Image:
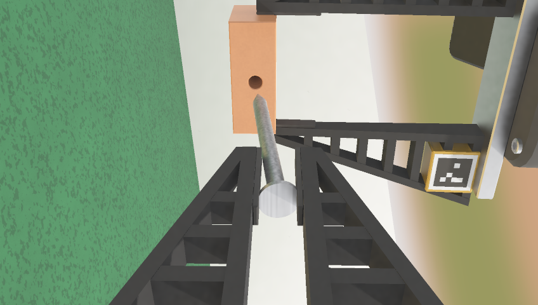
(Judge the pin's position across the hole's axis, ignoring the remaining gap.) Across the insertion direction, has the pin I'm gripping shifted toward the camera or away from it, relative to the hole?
It has shifted toward the camera.
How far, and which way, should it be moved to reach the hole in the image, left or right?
1.2 mm left
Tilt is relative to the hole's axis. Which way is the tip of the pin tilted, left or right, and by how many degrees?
Left, 7 degrees
